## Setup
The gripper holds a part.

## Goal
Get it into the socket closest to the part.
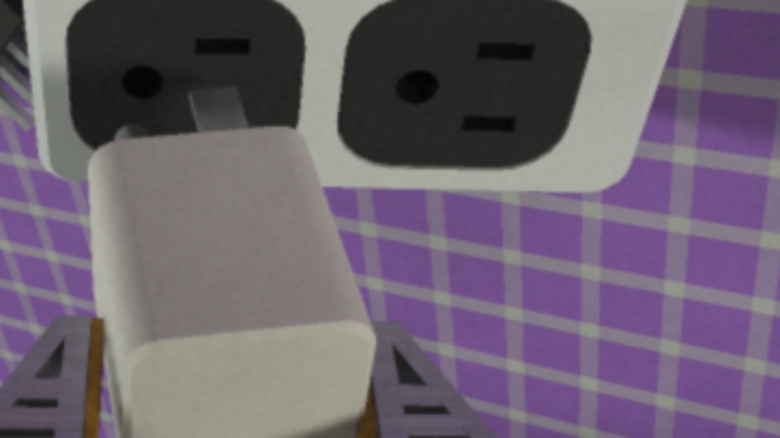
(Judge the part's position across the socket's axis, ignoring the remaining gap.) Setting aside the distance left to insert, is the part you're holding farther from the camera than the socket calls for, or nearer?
Farther
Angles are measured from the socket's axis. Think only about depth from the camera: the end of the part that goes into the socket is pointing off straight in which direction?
Away from the camera
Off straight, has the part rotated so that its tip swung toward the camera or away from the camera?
Away from the camera
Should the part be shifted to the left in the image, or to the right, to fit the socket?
It should be shifted to the right.
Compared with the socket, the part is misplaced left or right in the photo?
Left
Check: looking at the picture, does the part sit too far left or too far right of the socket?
Too far left
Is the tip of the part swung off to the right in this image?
No.
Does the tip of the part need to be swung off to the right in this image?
Yes.
